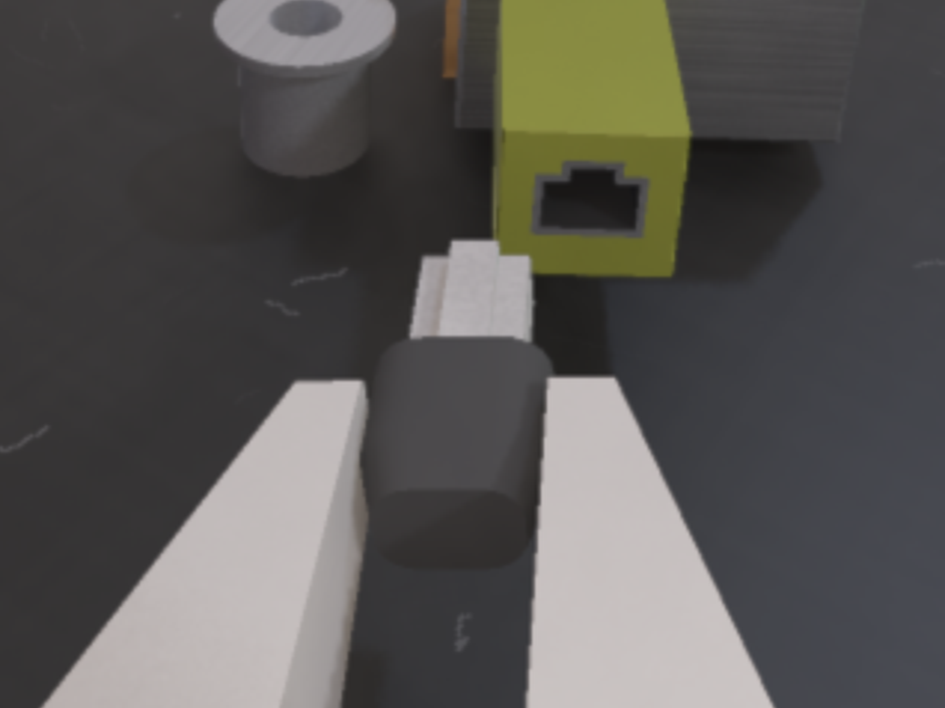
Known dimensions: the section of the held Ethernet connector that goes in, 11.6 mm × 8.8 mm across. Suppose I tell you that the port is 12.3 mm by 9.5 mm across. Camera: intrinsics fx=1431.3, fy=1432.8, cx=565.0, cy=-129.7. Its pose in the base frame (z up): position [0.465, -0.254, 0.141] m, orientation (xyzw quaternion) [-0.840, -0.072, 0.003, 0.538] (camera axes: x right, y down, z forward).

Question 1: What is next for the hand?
Swing the held Ethernet connector's rear end 3.8° right, pivoting on its leading end. Turn it 6.8° clockwise, as seen from its rear end. Move the held Ethernet connector 1.33 cm right and 0.73 cm away from the camera. Then push it straight in.
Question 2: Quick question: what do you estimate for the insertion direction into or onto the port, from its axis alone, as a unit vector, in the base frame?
[-0.16, 0.99, 0.00]
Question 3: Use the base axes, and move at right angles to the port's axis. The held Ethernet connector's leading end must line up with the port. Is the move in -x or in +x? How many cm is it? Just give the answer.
1.37 cm +x
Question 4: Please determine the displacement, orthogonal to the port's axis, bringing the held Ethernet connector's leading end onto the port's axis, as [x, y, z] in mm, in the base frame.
[13.7, 2.2, -6.1]
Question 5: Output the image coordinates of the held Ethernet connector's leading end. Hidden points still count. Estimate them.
(478, 278)
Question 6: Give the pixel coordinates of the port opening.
(589, 206)
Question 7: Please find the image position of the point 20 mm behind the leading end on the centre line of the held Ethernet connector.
(462, 420)
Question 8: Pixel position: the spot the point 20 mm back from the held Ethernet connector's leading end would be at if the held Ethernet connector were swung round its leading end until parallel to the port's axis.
(475, 418)
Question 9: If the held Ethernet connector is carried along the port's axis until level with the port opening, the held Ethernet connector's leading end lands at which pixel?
(481, 162)
